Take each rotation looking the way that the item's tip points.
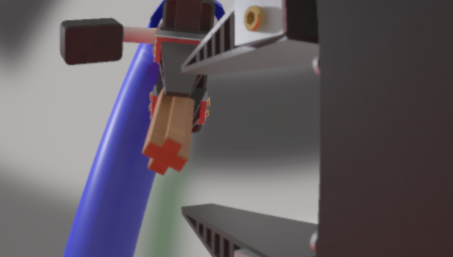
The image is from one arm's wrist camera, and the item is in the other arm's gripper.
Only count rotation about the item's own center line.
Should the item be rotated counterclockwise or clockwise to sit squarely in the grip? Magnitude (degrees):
clockwise, 23.8 deg
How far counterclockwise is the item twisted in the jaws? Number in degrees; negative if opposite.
23.8
